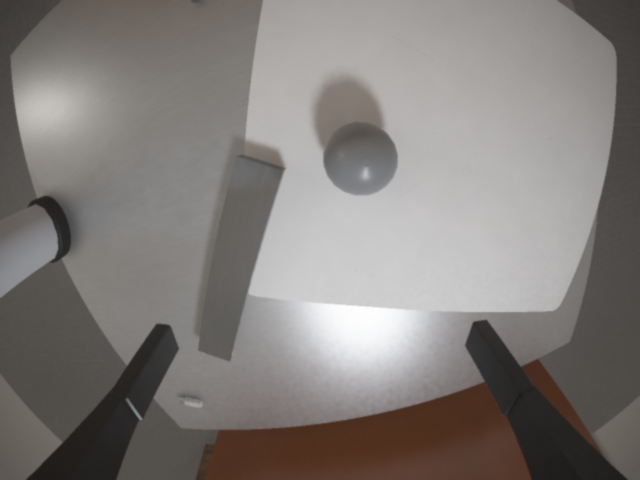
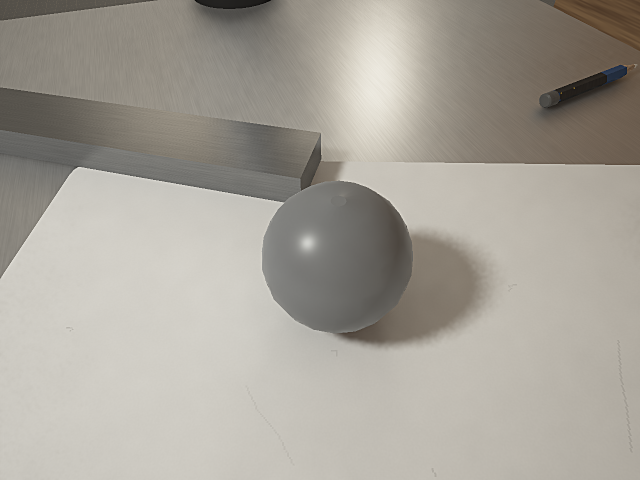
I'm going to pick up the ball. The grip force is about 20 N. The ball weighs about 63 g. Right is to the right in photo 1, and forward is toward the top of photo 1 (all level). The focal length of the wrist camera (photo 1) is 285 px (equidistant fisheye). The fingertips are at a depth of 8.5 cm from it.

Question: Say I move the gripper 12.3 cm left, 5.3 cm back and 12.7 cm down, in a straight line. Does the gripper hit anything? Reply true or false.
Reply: false
